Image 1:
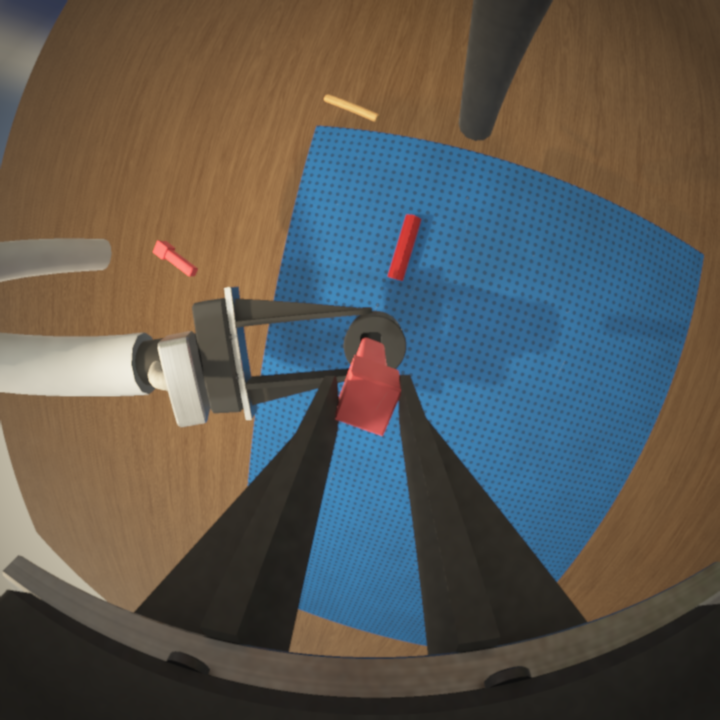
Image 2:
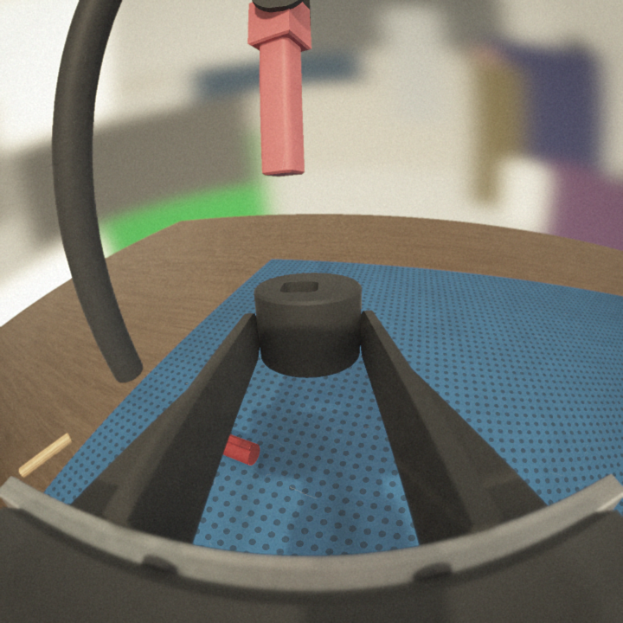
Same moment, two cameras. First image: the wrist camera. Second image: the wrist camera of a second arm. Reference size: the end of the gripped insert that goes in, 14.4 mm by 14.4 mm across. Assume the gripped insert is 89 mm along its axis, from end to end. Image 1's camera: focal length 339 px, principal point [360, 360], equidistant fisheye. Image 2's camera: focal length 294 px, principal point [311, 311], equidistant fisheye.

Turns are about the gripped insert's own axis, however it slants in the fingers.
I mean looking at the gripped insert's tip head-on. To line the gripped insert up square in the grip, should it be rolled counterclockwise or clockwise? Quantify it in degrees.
clockwise, 22.1°

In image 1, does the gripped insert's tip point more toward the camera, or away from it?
away

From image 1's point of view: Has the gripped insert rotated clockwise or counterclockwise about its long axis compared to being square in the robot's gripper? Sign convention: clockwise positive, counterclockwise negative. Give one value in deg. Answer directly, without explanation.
22.1

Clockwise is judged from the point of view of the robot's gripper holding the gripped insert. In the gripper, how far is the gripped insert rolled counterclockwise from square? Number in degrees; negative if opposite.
-22.1

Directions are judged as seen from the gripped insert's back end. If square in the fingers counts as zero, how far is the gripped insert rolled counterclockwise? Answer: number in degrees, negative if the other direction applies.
-22.1
